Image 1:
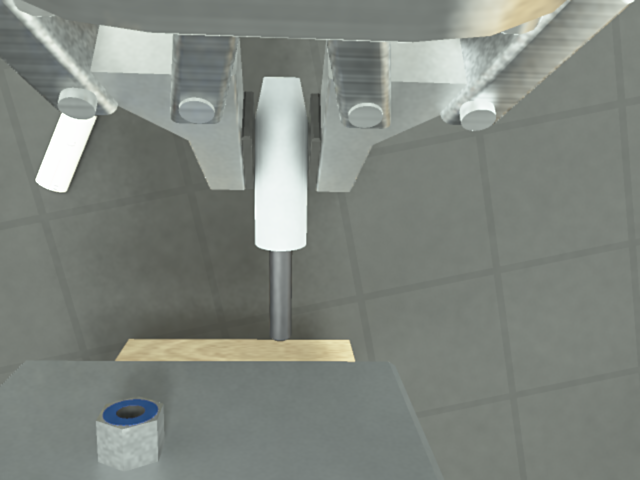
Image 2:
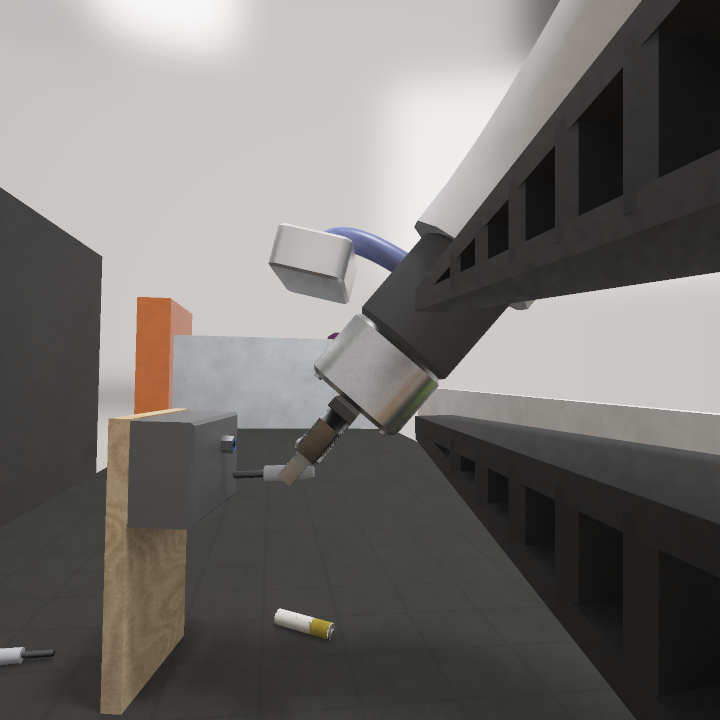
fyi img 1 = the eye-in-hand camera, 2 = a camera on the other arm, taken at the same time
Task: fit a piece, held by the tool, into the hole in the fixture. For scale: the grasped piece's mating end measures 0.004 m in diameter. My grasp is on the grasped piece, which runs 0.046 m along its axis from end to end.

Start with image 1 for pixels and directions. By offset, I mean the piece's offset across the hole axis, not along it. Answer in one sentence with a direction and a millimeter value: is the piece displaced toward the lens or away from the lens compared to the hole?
It is displaced 11.0 mm away from the lens.
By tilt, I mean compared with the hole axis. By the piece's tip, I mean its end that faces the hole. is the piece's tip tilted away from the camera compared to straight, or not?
yes
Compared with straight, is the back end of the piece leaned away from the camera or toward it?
Toward the camera
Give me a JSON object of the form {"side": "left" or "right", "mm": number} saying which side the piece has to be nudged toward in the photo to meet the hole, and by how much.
{"side": "left", "mm": 25.1}
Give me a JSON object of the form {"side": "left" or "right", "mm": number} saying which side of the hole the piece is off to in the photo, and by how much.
{"side": "right", "mm": 25.1}
